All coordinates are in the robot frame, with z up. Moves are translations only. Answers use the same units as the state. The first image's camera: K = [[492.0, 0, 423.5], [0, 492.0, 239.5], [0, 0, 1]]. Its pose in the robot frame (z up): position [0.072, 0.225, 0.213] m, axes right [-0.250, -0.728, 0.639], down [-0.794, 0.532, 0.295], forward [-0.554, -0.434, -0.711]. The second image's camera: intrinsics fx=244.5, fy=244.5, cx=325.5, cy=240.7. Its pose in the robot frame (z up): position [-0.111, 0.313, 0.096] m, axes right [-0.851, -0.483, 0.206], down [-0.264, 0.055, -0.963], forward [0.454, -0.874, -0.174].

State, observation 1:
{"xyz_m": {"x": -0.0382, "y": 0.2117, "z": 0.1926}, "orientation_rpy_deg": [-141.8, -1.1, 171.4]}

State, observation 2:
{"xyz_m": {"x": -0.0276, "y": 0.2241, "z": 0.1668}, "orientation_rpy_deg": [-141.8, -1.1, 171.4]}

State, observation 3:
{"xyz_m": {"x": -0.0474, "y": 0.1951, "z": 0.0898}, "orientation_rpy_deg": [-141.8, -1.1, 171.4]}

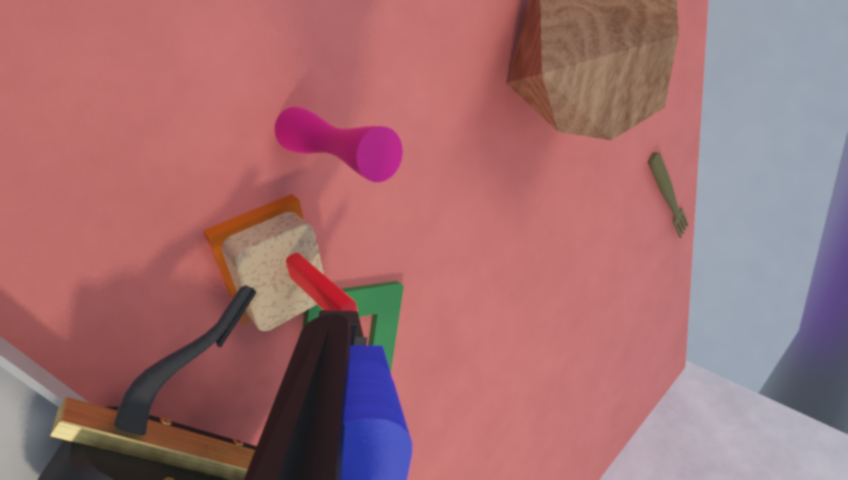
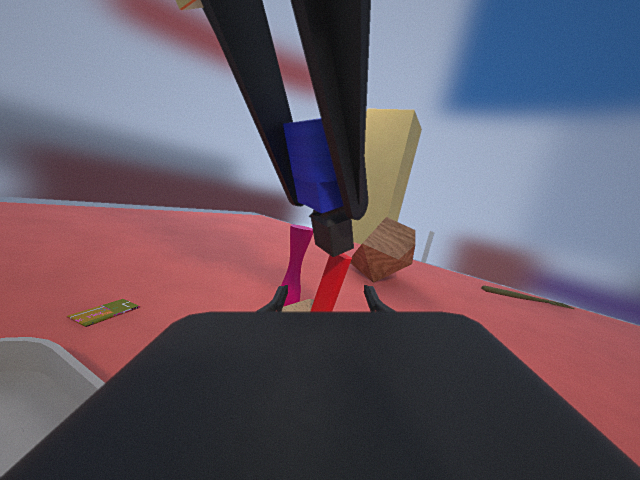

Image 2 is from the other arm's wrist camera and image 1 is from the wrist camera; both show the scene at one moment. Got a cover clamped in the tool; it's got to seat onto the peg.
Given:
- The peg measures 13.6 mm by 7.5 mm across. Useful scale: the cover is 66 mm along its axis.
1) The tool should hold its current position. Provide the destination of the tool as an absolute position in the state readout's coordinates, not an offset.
{"x": -0.0474, "y": 0.1951, "z": 0.0898}

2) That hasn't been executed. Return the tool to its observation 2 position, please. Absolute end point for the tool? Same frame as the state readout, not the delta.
{"x": -0.0276, "y": 0.2241, "z": 0.1668}
